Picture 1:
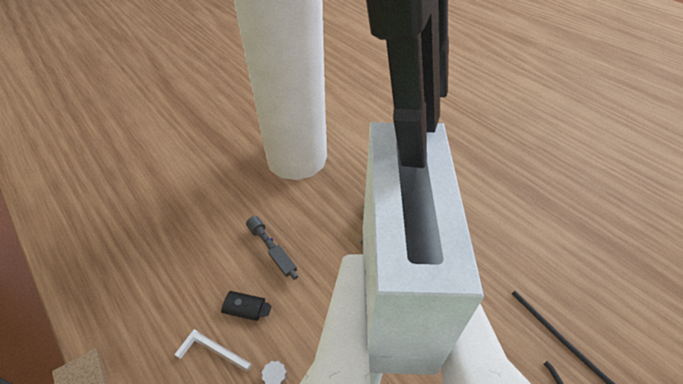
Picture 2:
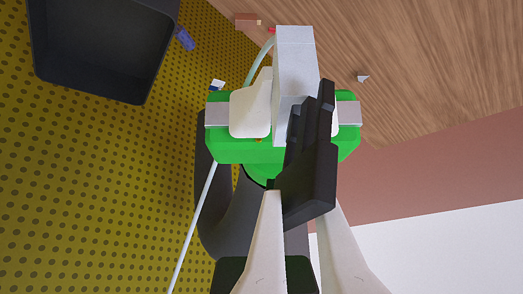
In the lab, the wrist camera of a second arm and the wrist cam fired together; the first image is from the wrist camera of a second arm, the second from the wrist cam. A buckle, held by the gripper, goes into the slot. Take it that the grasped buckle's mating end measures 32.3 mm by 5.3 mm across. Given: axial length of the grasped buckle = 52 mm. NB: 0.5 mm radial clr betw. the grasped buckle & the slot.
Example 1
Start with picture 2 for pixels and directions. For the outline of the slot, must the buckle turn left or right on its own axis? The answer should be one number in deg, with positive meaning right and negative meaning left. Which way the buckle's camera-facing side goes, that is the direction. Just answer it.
-18.4
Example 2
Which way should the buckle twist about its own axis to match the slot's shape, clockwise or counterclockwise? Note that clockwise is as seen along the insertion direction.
Counterclockwise
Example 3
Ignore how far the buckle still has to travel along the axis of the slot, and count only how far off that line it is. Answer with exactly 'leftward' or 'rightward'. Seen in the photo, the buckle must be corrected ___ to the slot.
leftward
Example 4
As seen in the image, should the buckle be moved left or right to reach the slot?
Left
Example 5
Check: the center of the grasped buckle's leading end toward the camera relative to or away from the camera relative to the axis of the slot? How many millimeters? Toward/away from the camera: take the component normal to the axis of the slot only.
Toward, 19 mm
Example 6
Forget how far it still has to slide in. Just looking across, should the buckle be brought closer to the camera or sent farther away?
farther away
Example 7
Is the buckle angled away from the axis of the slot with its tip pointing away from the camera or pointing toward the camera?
Away
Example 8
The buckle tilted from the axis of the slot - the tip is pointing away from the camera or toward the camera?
Away
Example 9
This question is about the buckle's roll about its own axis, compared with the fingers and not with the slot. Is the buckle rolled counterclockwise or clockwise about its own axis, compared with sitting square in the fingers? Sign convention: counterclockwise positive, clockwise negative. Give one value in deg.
-19.8
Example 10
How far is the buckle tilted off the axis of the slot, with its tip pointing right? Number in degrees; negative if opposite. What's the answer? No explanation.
10.5
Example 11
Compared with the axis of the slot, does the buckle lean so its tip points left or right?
Right
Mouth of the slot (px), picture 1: [416, 191]
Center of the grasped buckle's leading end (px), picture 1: [426, 124]
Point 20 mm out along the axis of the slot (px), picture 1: [434, 111]
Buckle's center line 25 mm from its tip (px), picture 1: [421, 18]
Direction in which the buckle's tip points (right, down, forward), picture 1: [0.19, 0.68, 0.70]
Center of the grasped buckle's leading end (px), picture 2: [310, 101]
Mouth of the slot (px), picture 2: [294, 125]
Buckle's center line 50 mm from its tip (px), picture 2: [297, 215]
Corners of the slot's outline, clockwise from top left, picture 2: [292, 104], [306, 104], [296, 141], [284, 141]
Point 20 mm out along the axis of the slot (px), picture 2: [297, 162]
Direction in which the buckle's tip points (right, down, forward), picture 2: [0.18, -0.84, 0.51]
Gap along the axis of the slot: 1 mm
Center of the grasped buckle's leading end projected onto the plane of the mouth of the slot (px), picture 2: [310, 99]
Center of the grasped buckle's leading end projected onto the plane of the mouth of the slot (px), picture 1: [425, 128]
